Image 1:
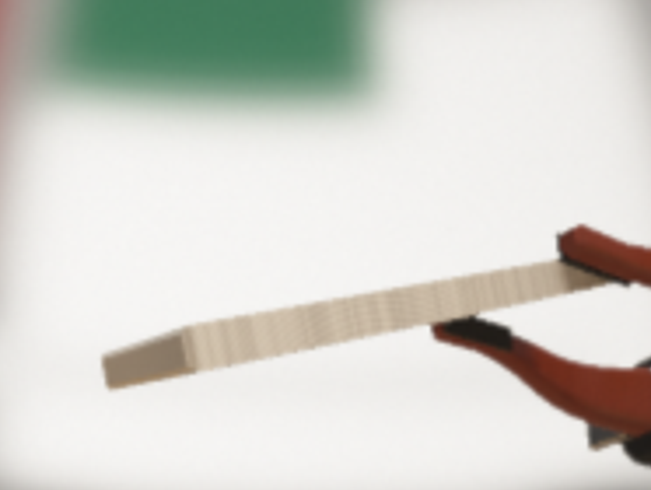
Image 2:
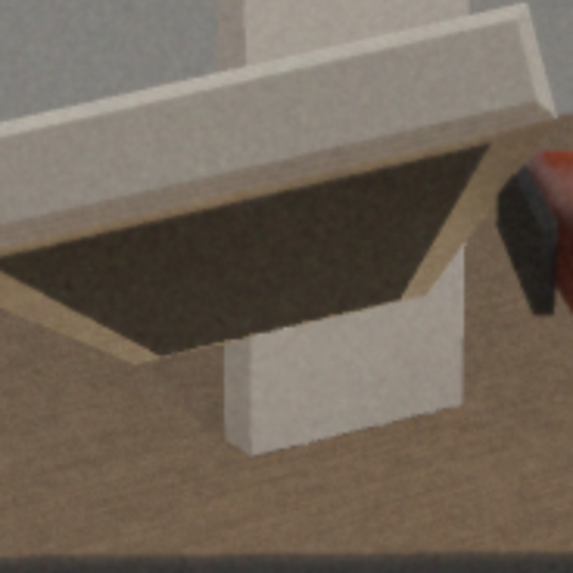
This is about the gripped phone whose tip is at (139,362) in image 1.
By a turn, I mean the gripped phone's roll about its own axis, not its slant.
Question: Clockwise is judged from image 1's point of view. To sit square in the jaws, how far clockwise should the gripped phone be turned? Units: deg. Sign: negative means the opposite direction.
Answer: -13
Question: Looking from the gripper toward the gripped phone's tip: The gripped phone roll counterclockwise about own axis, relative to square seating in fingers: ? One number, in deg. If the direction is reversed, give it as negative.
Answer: 13
